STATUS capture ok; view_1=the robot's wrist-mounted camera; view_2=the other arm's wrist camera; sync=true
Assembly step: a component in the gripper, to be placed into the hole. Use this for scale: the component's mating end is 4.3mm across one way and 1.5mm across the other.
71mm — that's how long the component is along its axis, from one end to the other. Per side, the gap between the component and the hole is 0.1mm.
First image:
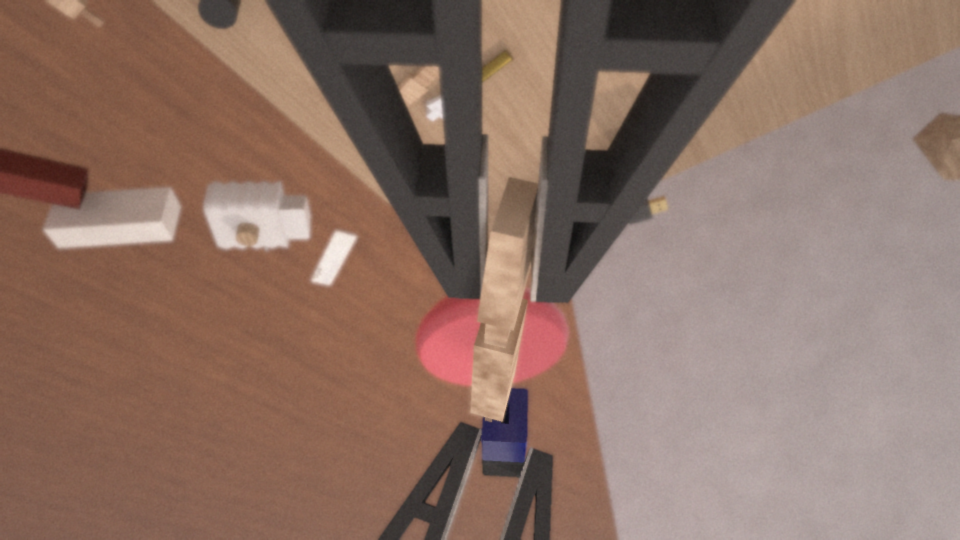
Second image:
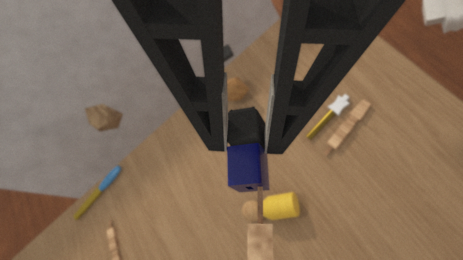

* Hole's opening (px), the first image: (505, 413)
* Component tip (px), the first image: (490, 412)
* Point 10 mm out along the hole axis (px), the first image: (506, 393)
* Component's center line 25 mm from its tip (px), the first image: (496, 362)
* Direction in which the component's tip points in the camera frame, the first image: [-0.03, 0.55, 0.83]
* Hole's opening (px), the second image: (249, 188)
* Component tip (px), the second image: (260, 188)
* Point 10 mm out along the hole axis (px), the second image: (251, 222)
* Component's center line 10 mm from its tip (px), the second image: (260, 223)
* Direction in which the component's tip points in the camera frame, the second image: [0.03, -0.93, 0.37]
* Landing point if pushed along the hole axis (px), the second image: (260, 187)
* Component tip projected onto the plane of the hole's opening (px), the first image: (490, 412)
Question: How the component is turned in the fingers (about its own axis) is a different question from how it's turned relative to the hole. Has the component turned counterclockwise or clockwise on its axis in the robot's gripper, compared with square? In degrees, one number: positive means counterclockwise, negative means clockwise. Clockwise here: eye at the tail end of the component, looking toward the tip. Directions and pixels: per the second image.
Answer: -12
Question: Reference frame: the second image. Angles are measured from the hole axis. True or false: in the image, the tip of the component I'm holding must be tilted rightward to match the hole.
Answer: False
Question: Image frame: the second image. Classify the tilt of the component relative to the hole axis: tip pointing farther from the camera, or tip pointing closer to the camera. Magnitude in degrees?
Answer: 1° farther
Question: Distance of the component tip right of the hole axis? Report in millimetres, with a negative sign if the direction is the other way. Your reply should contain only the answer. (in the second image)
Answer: 3.1
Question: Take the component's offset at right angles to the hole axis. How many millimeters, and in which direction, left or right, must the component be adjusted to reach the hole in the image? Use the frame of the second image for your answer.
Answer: 3.1 mm, left
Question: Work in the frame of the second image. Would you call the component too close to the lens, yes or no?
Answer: Yes
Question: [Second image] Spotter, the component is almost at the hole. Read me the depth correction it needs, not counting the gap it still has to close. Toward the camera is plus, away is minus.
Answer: -0.6 mm
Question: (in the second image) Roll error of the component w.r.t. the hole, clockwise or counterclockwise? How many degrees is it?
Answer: 12° clockwise
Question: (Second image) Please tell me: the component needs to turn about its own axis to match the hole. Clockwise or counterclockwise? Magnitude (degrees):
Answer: 12° counterclockwise
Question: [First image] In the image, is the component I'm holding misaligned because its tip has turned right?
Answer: No
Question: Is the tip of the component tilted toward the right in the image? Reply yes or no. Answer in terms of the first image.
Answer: no
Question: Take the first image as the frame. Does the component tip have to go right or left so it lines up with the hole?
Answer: Right
